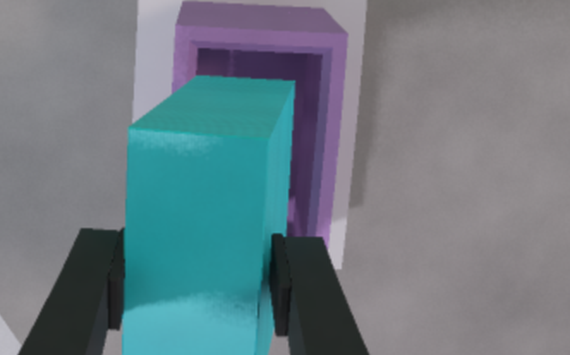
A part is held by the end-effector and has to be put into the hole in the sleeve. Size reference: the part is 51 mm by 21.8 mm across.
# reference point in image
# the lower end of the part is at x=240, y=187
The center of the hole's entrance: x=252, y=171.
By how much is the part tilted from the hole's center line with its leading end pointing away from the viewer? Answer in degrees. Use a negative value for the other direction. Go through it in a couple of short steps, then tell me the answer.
Leading end at x=240, y=187
50 mm back along its center line: x=202, y=264
If it were straight, that would be at x=248, y=285
The difference has a component of 23.7 px toward the viewer
At about 5.16 px/mm, that's 23.7 / 5.16 = 4.6 mm
Its back end leans asin(4.6 / 50) = 5° that way, so its leading end points away from the viewer
Final answer: 5

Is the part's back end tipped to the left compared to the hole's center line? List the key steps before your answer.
Leading end at x=240, y=187
50 mm back along its center line: x=202, y=264
If it were straight, that would be at x=248, y=285
The difference has a component of 44.0 px to the left
At about 5.97 px/mm, that's 44.0 / 5.97 = 7.4 mm
Its back end leans asin(7.4 / 50) = 9° that way, so its leading end points to the right
Final answer: yes

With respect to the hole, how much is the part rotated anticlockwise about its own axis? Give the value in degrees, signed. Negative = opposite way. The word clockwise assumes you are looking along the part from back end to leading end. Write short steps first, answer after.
Across its leading end, its midline runs from x=192, y=183 to x=288, y=191
Matched to the hole, that would run from x=192, y=182 to x=288, y=192
So it's rolled about 1° anticlockwise
Final answer: 1

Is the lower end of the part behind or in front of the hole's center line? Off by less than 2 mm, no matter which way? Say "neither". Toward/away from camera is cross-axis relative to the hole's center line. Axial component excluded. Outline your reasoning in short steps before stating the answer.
Leading end at x=240, y=187, hole at x=252, y=171
Gap along the axis ≈ 12.6 mm
Pushed straight in, it lands at x=238, y=170
Its miss has a component of 2.7 px toward the viewer
Scale that way ≈ 3.87 px/mm
Offset = 2.7 / 3.87 = 0.7 mm
Final answer: neither
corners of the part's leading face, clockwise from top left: x=197, y=74, x=295, y=80, x=281, y=293, x=188, y=285
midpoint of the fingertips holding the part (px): x=200, y=255
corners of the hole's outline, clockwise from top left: x=197, y=49, x=323, y=55, x=303, y=281, x=183, y=276
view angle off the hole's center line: 19 deg
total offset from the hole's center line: 3.2 mm
